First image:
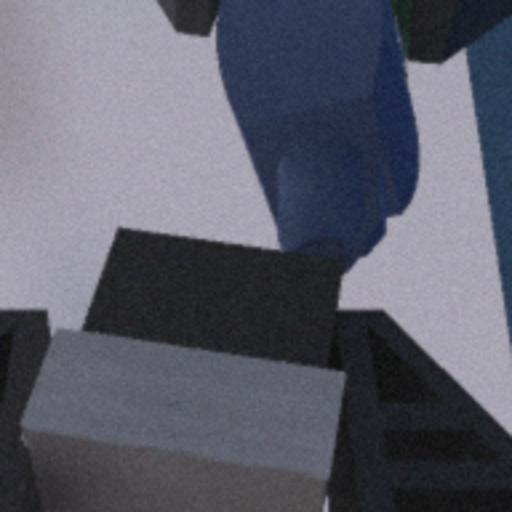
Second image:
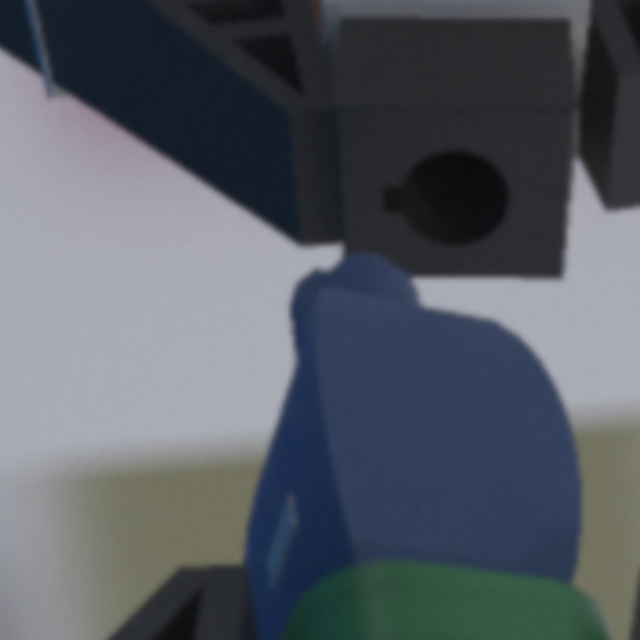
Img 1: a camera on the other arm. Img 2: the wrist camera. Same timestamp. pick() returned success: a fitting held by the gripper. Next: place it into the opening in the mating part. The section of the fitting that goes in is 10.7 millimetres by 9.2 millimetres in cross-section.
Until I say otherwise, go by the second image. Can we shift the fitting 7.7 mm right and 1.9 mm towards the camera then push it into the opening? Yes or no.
No. Tilt the fitting's tail end 8° left, pivoting on its leading end. Twist it 19° counterclockwise, as seen from its tail end. Then make that move, and slide it straight in.
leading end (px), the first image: (323, 258)
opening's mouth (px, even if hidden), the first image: (228, 306)
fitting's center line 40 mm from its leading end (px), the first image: (321, 21)
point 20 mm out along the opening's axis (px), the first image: (263, 166)
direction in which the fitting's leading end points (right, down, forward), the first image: [-0.07, 0.79, -0.61]
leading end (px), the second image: (360, 284)
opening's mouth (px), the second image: (454, 199)
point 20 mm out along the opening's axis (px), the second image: (455, 354)
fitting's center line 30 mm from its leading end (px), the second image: (404, 549)
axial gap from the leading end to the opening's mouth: 9.5 mm
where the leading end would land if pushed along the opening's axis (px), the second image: (364, 215)
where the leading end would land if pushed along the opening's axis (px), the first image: (310, 330)
